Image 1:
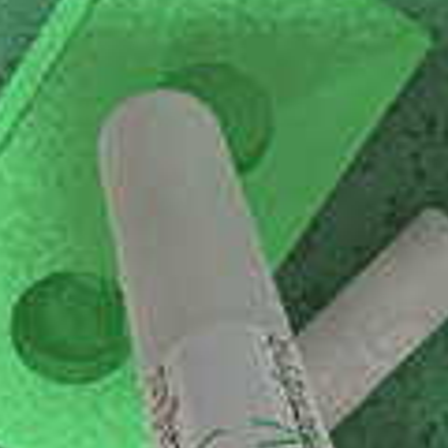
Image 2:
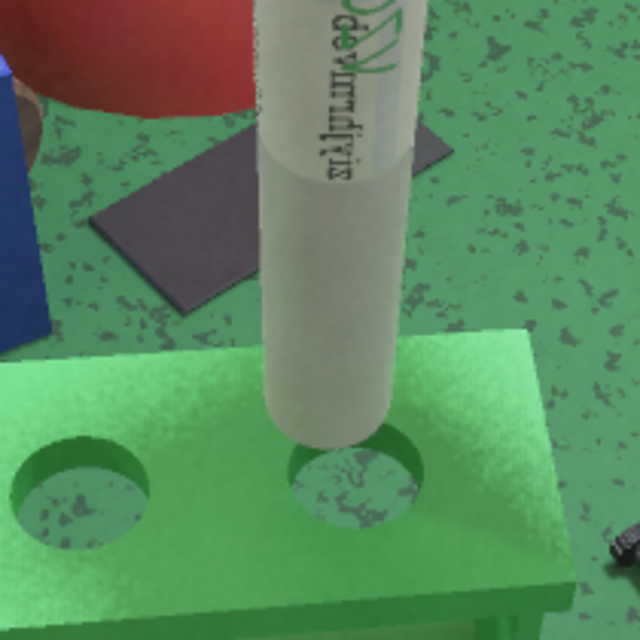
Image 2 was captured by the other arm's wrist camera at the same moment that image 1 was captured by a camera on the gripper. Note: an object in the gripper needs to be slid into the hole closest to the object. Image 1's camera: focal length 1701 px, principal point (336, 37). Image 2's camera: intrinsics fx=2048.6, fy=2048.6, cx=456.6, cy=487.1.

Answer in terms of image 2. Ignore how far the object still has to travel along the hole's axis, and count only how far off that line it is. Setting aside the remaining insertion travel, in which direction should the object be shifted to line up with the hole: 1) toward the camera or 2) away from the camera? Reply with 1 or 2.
1
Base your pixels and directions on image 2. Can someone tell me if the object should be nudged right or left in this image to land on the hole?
It should be nudged right.
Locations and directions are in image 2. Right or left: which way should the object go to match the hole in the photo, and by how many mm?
Right, 3.5 mm
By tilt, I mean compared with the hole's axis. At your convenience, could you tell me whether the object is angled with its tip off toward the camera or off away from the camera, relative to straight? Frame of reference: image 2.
Away
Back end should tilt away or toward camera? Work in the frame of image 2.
away
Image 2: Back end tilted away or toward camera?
toward
